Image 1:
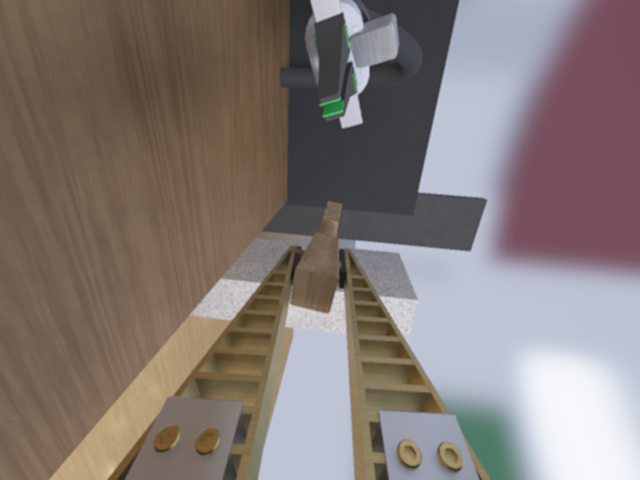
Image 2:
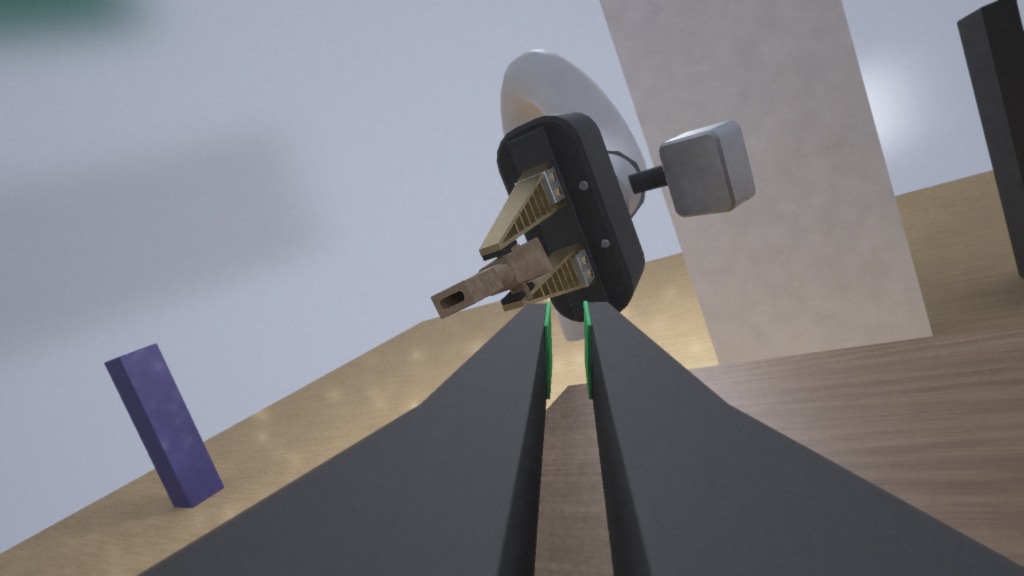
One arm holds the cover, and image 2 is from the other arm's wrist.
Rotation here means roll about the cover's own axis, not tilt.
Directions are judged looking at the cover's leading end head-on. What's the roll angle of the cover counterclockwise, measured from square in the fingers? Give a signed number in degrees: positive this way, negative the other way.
7
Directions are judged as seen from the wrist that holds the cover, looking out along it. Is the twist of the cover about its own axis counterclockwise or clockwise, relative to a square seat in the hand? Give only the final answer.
clockwise
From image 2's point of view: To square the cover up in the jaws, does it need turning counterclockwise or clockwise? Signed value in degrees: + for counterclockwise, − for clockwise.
-7
